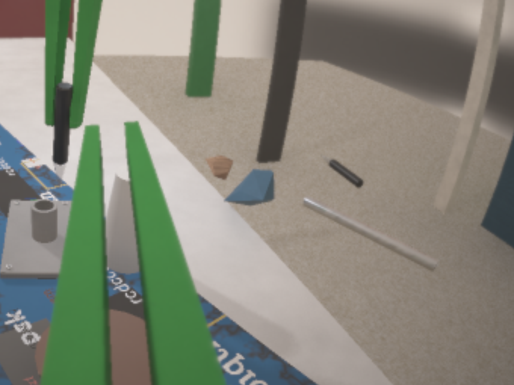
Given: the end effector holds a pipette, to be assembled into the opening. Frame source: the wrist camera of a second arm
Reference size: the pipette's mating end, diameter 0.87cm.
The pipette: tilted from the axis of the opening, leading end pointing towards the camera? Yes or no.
no
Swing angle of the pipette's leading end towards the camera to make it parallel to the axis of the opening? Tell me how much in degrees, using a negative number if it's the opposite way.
11
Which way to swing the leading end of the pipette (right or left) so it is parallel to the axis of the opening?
right
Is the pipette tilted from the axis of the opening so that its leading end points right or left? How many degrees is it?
2° left
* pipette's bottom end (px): (58, 188)
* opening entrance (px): (44, 205)
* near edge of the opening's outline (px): (44, 210)
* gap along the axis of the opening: 13.9 mm
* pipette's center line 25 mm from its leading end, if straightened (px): (59, 154)
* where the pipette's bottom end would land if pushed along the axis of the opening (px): (58, 205)
